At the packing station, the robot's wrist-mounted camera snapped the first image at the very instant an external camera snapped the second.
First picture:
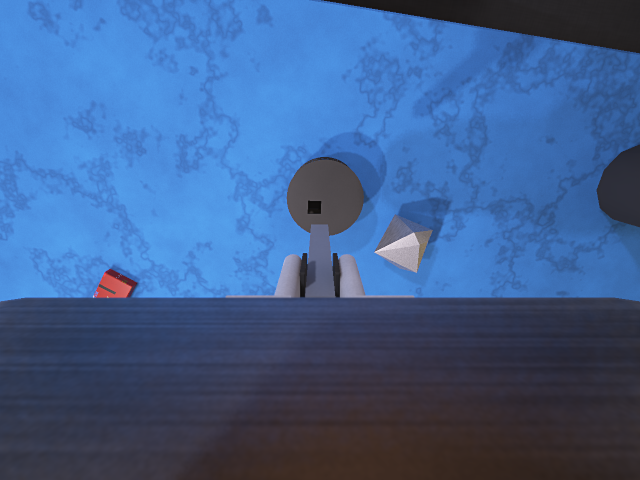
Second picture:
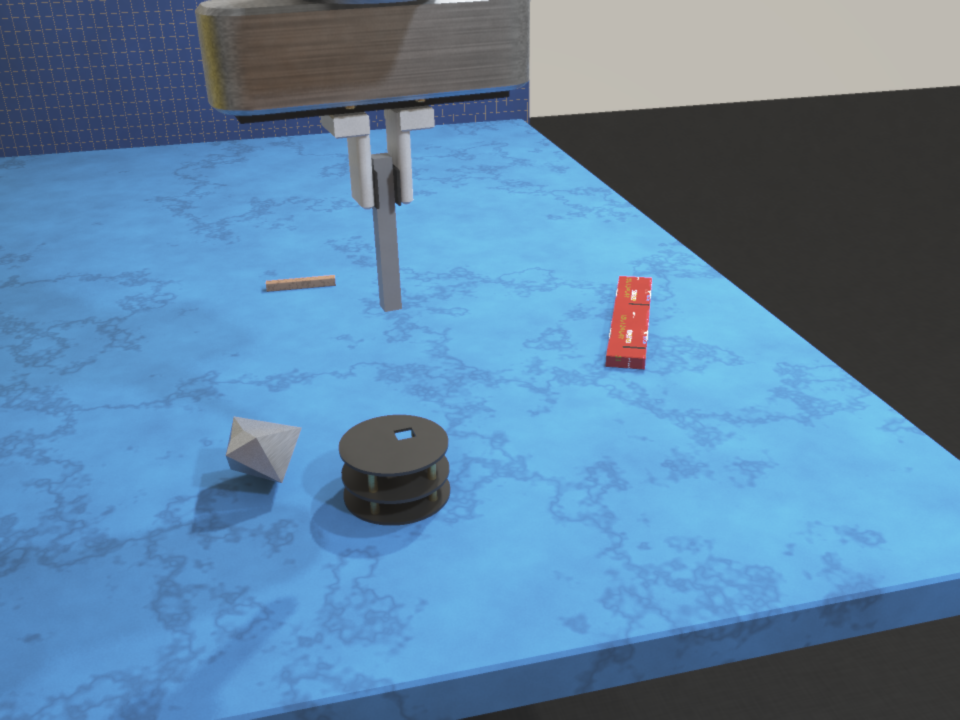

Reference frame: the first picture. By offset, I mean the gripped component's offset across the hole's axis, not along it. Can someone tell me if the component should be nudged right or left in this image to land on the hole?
It should be nudged left.
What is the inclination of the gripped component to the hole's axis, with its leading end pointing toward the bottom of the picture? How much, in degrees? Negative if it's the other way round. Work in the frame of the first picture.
0
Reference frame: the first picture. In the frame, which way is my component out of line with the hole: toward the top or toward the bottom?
top
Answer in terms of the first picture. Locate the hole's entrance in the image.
(314, 207)
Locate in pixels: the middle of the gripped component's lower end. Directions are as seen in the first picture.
(319, 232)
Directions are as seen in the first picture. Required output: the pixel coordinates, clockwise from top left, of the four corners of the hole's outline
(307, 200), (321, 201), (320, 214), (307, 213)
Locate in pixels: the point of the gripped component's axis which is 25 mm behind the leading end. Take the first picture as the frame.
(319, 248)
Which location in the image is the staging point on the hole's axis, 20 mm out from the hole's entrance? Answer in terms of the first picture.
(314, 213)
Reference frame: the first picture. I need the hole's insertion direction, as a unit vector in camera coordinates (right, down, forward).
[0.00, -0.31, 0.95]
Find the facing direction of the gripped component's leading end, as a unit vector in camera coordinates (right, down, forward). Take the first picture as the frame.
[0.00, -0.32, 0.95]
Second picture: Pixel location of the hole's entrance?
(404, 433)
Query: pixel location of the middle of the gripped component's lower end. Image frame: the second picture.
(390, 307)
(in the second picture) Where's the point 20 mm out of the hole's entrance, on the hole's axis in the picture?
(402, 403)
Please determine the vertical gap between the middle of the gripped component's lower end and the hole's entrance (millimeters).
82.2 mm
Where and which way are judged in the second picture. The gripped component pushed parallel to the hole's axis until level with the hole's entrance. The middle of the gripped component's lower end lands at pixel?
(399, 438)
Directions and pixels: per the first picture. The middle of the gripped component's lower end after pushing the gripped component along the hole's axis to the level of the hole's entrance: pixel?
(319, 203)
